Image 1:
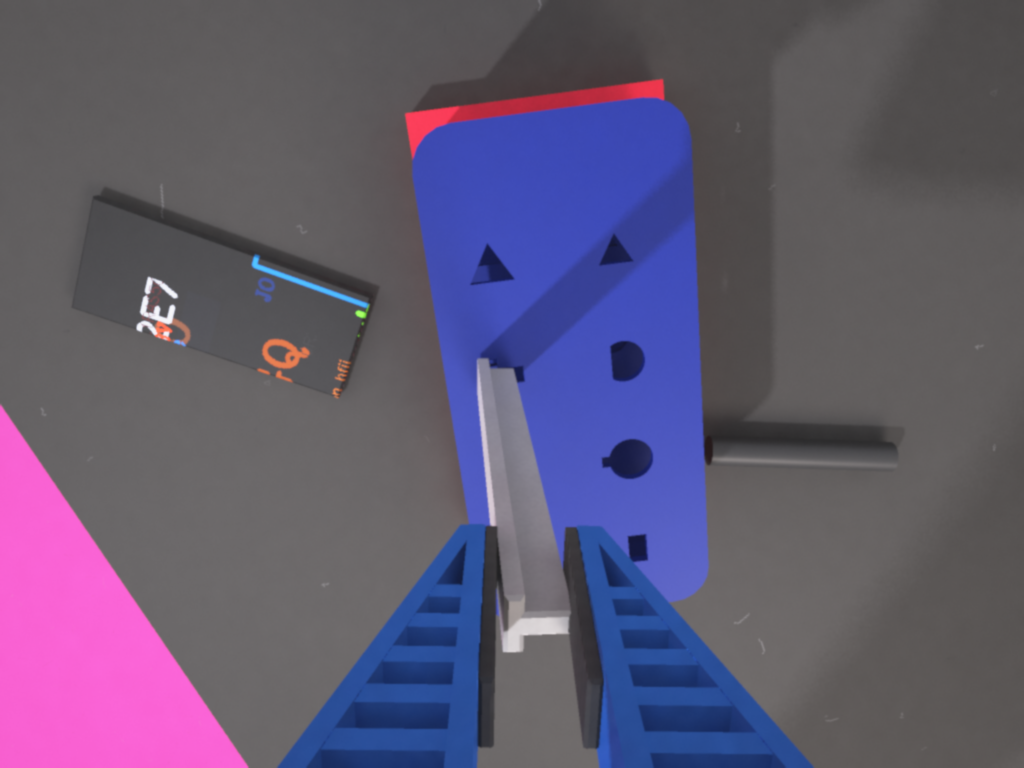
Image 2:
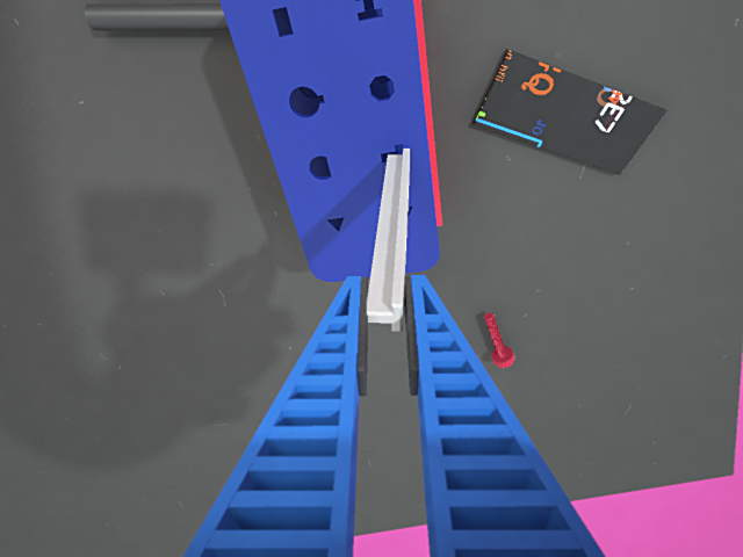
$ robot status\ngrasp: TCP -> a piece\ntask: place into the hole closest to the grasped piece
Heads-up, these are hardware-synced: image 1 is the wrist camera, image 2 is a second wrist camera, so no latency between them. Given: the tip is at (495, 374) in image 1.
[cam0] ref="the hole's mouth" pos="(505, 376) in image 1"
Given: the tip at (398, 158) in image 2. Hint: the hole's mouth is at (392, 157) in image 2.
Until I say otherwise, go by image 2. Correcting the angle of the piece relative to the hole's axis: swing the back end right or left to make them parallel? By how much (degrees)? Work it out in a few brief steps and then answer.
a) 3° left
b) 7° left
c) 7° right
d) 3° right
Tip at (398, 158)
50 mm back along its center line: (392, 231)
If it were straight, that would be at (402, 233)
The difference has a component of 9.8 px left
At about 3.57 px/mm, that's 9.8 / 3.57 = 2.7 mm
Its back end leans asin(2.7 / 50) = 3° that way, so its tip points right
Answer: d
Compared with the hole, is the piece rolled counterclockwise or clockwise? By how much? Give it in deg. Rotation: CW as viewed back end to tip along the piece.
8° clockwise
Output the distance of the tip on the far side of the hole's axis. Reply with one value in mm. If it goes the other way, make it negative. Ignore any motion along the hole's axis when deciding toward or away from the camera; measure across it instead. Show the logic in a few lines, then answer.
Image 2: tip at (398, 158), hole at (392, 157)
Image 1: tip at (495, 374), hole at (505, 376)
Let g be the gap along the axis, d the offset away from image 2's camera, and s the offset to the right in image 2
s ≈ 2.2 mm
In image 2 it looks 0.6 mm out along the axis: 0.4 g + 0.91 d - 0.01 s = 0.6
In image 1 it looks -0.5 mm out along the axis: 0.33 g - 0.94 d - 0.03 s = -0.5
Solving: g = 0.3 mm, d = 0.6 mm
Answer: 0.6
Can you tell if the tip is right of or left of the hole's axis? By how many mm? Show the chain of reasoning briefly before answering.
Tip at (398, 158), hole at (392, 157)
Gap along the axis ≈ 0.4 mm
Pushed straight in, it lands at (398, 158)
Its miss has a component of 6.0 px right
Scale that way ≈ 2.72 px/mm
Offset = 6.0 / 2.72 = 2.2 mm
Answer: 2.2 mm right
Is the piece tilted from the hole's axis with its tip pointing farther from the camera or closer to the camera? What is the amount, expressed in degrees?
1° farther
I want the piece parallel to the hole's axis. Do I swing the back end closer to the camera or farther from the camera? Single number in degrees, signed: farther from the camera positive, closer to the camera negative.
1
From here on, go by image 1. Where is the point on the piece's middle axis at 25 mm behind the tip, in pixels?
(502, 418)
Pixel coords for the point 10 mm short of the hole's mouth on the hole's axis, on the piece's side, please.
(505, 391)
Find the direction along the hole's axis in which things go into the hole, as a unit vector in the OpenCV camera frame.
[-0.02, -0.33, 0.94]
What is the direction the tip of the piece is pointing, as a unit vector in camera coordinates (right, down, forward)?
[-0.08, -0.35, 0.94]
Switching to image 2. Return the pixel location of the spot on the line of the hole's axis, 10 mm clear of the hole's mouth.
(393, 169)
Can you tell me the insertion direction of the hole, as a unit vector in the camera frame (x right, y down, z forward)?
[0.03, -0.63, 0.78]
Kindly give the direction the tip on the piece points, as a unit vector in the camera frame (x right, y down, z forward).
[0.09, -0.62, 0.78]
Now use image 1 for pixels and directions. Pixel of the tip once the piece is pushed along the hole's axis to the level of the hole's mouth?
(495, 373)
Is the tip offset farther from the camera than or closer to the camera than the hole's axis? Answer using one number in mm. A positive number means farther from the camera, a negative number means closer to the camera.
-0.6
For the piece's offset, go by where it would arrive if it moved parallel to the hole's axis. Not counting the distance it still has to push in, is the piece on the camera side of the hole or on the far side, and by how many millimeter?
On the camera side, 0.6 mm.
